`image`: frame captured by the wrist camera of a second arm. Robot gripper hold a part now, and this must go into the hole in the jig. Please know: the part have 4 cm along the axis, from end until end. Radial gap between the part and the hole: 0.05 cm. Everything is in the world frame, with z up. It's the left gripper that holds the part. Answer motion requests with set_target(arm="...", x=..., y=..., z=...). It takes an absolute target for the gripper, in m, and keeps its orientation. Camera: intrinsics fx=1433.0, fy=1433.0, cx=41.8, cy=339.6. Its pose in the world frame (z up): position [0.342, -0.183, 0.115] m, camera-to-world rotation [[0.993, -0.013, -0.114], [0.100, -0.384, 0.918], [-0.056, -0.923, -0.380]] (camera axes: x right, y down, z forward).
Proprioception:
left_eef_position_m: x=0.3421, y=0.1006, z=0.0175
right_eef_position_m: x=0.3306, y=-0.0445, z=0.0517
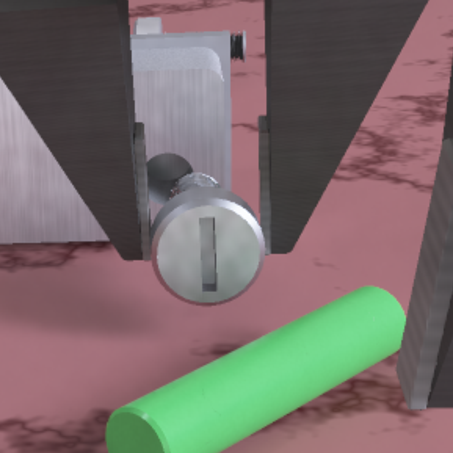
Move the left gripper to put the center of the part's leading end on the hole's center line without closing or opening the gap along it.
set_target(arm="left", x=0.3357, y=0.1005, z=0.0150)
